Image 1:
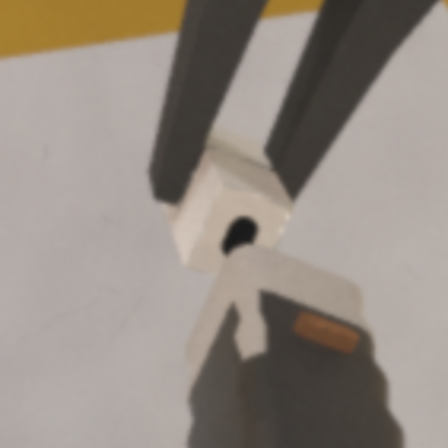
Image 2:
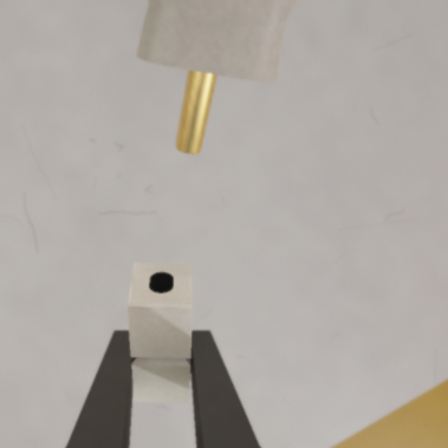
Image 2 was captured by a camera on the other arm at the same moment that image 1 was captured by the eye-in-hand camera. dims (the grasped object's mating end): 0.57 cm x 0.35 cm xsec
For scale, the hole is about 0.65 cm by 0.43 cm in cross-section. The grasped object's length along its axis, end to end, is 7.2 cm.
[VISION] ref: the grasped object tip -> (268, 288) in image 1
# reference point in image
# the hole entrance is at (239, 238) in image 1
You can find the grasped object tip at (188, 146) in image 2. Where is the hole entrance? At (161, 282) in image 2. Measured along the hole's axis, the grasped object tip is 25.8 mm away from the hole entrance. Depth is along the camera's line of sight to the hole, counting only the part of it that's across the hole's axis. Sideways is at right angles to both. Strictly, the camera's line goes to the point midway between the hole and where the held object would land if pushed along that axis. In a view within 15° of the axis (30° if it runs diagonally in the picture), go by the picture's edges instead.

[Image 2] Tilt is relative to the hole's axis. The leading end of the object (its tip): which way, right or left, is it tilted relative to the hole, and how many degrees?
Left, 9.6°
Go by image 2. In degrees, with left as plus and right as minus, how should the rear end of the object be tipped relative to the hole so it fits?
+9.6°
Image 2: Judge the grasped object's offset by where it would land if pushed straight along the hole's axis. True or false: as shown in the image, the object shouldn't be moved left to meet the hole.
False
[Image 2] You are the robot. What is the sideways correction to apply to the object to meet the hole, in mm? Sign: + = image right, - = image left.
-4 mm
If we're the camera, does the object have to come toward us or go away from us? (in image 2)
away from us
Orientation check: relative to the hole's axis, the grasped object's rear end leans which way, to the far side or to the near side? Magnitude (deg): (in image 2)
Near side, 0.5°
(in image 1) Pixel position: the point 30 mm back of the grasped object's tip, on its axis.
(287, 416)
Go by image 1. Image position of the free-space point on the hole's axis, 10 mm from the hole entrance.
(254, 272)
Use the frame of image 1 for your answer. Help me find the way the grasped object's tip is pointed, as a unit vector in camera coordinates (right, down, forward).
[-0.10, -0.53, 0.85]
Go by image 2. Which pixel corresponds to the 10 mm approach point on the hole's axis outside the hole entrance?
(160, 232)
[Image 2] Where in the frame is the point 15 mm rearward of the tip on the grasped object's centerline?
(213, 19)
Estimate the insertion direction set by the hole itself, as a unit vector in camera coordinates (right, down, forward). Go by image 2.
[0.02, 0.81, 0.58]
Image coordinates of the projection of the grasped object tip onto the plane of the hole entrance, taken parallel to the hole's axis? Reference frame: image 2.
(184, 299)
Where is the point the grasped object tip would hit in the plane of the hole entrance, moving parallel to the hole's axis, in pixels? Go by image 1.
(226, 196)
